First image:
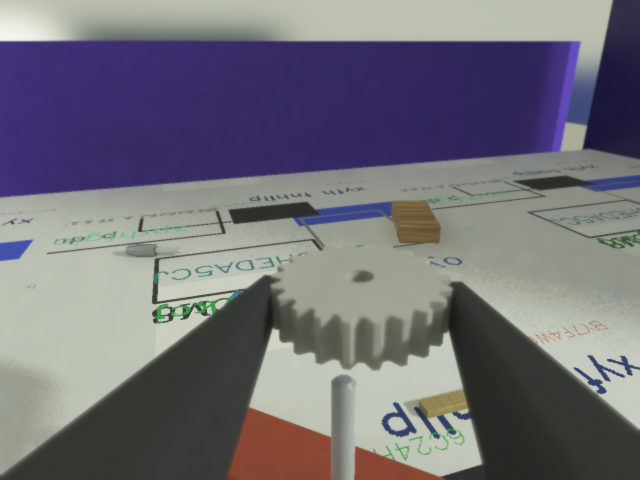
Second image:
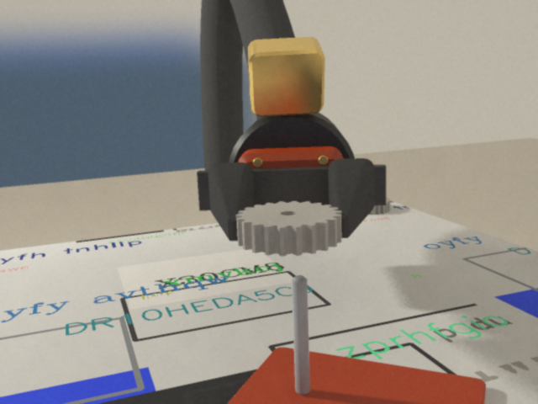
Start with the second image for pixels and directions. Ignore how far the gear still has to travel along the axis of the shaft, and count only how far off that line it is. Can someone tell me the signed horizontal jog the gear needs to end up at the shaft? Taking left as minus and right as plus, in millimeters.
+3 mm
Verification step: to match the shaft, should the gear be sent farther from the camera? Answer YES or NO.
YES
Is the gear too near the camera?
Yes
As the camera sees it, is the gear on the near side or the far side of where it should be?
the near side
